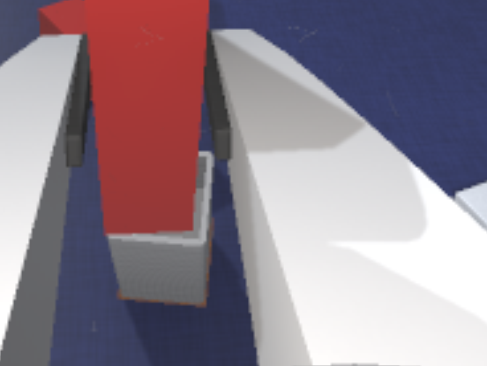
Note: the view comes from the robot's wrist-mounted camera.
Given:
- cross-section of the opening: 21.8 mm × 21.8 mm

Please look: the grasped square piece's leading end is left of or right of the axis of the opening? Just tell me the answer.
left
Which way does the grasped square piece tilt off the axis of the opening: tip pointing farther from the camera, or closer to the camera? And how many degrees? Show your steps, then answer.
Tip at [147, 195]
50 mm back along its center line: [146, 57]
If it were straight, that would be at [134, 84]
The difference has a component of 26.1 px farther from the camera
At about 4.78 px/mm, that's 26.1 / 4.78 = 5.5 mm
Its tail end leans asin(5.5 / 50) = 6° that way, so its tip points closer to the camera
Answer: 6° closer
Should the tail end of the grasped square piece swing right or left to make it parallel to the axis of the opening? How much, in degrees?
3° left
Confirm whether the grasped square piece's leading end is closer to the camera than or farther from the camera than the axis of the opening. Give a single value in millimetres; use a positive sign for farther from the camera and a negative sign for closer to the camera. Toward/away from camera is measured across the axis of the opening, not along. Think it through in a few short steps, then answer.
Tip at [147, 195], opening at [161, 193]
Gap along the axis ≈ 22.5 mm
Pushed straight in, it lands at [152, 231]
Its miss has a component of 36.4 px closer to the camera
Scale that way ≈ 3.88 px/mm
Offset = 36.4 / 3.88 = 9.4 mm
Answer: -9.4
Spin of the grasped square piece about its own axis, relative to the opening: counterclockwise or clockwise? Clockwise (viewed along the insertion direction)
counterclockwise
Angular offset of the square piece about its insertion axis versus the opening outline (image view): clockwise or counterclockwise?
counterclockwise
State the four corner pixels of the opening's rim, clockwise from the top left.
[125, 150], [207, 156], [199, 239], [112, 231]
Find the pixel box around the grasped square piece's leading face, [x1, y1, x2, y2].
[109, 159, 187, 233]
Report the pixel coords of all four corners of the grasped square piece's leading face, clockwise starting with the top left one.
[110, 163], [183, 159], [187, 229], [109, 233]
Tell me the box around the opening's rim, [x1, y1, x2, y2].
[112, 150, 207, 239]
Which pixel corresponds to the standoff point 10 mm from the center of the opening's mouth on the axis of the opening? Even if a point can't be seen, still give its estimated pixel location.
[159, 177]
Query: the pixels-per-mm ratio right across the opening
3.9
